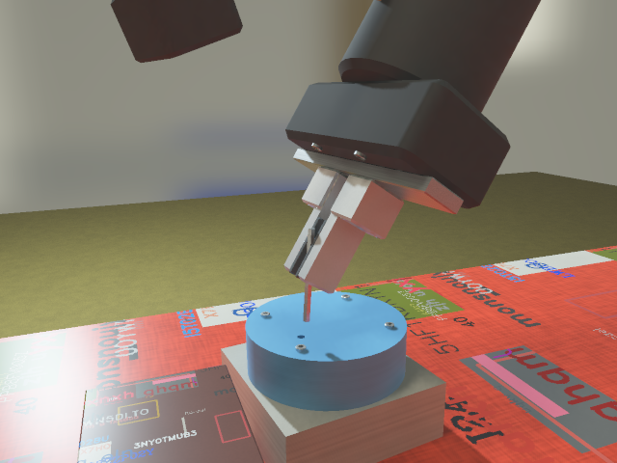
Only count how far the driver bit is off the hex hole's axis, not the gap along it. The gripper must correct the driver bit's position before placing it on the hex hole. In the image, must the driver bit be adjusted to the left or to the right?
To the left
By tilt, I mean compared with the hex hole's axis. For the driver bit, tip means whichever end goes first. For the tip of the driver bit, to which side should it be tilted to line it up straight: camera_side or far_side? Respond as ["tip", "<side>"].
["tip", "far_side"]
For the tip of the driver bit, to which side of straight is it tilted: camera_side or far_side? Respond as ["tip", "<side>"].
["tip", "camera_side"]
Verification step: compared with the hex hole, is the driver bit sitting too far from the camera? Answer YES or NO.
NO
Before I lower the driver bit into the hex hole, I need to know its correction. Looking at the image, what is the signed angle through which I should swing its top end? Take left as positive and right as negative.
4°
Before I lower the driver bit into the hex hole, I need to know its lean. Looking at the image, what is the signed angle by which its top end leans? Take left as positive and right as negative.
-4°
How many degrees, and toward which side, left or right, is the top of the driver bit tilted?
4 degrees, right
